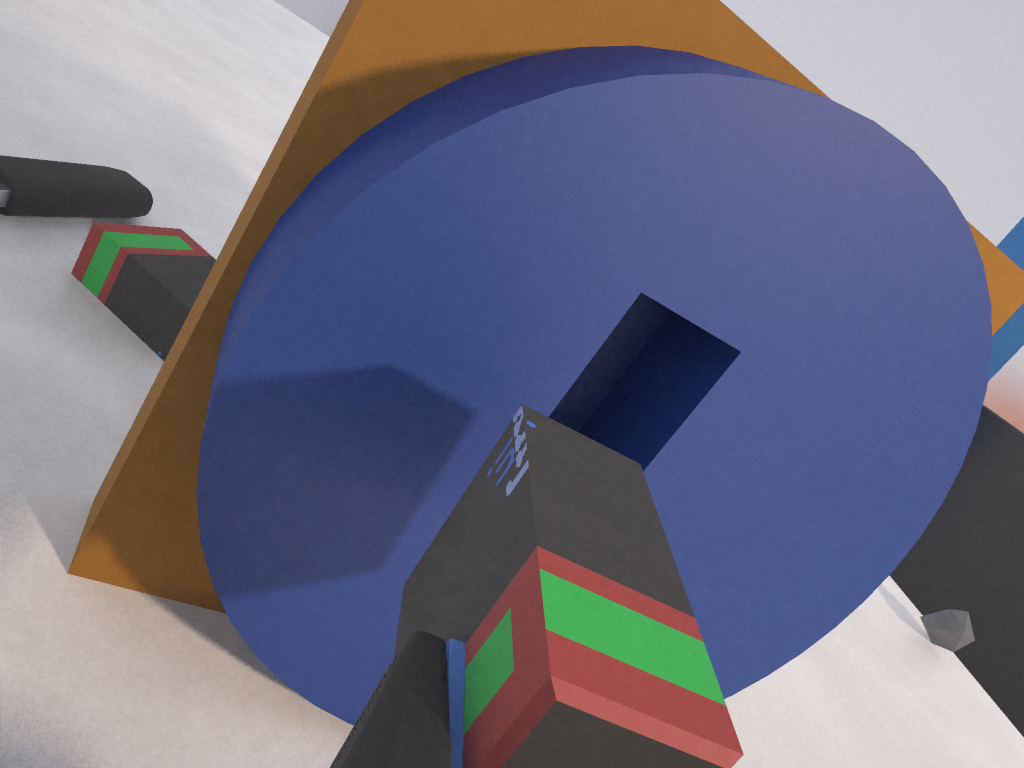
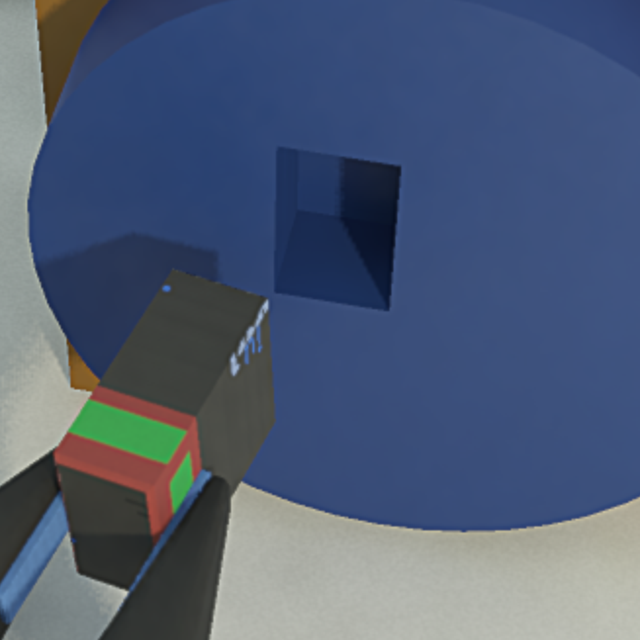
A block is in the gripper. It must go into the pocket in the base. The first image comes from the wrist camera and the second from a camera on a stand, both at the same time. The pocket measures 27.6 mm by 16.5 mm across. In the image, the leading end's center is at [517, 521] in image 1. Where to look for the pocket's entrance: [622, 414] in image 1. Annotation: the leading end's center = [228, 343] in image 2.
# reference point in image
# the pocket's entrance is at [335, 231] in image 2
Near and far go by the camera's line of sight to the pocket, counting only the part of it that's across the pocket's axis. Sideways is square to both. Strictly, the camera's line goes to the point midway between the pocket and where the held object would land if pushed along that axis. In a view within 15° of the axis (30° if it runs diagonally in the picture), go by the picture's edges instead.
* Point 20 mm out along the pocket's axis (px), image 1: [691, 523]
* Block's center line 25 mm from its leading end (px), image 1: [531, 719]
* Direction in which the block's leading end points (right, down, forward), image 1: [-0.04, -0.43, 0.90]
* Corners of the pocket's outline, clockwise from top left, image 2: [276, 145], [401, 165], [389, 311], [273, 292]
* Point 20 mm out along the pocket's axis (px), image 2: [306, 339]
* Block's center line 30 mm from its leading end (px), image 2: [128, 505]
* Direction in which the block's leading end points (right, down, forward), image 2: [0.38, -0.73, 0.56]
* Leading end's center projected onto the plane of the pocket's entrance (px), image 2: [248, 275]
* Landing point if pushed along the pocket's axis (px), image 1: [492, 449]

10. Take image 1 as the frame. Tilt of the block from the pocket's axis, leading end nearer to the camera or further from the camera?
Further

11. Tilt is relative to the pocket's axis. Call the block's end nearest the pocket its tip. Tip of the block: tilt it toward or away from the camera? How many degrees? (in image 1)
Toward, 10°

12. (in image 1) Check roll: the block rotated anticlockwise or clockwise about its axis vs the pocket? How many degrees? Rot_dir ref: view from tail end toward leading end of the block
Anticlockwise, 3°

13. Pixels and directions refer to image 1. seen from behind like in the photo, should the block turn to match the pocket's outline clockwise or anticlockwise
clockwise

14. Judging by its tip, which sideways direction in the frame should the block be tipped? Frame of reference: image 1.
Left

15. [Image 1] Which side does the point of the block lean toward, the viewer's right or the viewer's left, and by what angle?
The viewer's right, 8°

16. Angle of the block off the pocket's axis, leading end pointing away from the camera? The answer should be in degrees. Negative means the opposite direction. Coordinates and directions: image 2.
-3

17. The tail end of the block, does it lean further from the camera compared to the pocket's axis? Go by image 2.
Yes
